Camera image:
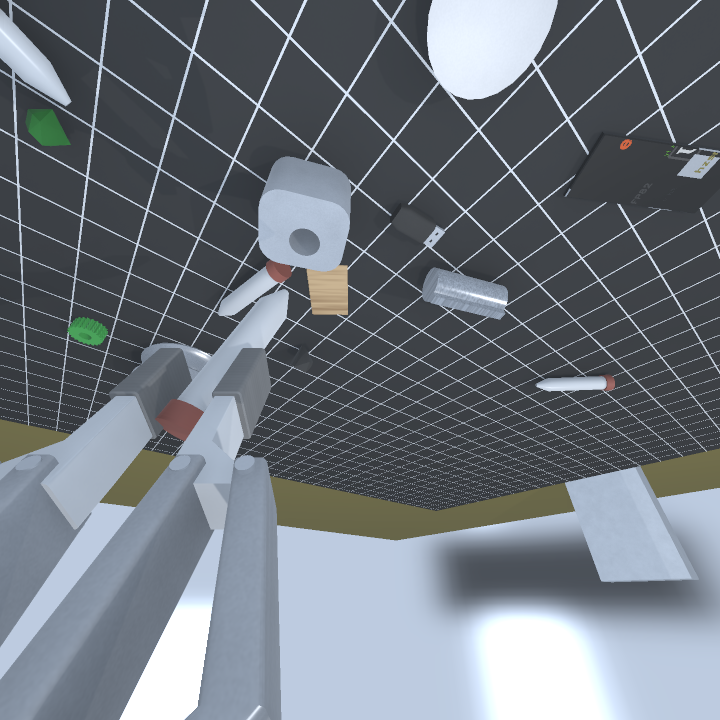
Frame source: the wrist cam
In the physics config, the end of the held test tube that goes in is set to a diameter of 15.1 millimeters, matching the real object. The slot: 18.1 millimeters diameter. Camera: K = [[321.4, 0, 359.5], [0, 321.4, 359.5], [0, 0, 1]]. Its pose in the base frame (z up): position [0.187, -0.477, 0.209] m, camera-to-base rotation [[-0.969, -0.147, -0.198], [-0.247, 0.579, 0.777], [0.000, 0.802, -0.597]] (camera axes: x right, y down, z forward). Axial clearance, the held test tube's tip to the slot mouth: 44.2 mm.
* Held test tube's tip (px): [285, 292]
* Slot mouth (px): [304, 242]
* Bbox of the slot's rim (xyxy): [289, 228, 319, 255]
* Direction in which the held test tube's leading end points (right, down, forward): [0.33, -0.74, 0.59]
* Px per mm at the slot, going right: 1.7
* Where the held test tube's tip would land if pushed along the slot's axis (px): [295, 241]
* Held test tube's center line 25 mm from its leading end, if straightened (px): [277, 329]
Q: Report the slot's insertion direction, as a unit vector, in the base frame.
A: [0.00, 0.00, -1.00]
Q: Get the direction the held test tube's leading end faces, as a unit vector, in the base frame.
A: [-0.33, -0.05, -0.94]
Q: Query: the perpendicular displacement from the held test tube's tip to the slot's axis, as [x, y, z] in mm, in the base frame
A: [-5.1, -0.4, 0.0]
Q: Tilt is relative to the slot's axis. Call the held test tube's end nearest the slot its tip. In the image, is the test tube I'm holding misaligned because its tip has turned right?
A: Yes
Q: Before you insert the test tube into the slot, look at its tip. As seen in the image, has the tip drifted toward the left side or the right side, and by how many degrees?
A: The right side, 19 degrees
